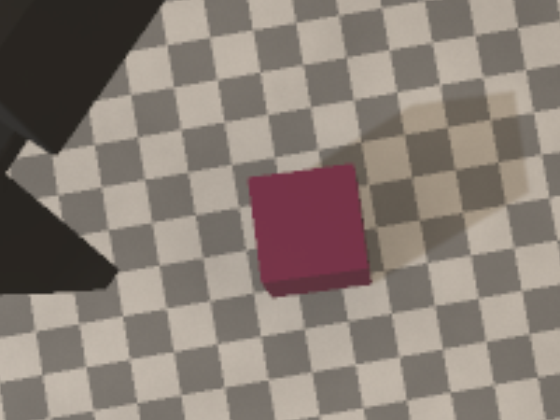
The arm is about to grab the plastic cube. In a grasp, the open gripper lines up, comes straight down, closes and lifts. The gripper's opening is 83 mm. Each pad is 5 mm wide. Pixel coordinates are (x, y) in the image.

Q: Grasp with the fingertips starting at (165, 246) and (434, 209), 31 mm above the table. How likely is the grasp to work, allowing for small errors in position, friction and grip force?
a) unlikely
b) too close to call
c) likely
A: b
